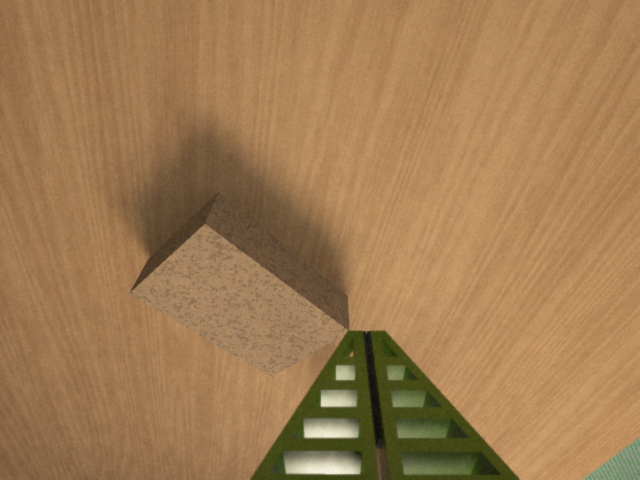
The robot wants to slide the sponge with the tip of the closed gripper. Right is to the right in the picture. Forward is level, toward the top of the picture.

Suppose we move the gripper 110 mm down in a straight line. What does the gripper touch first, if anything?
The table
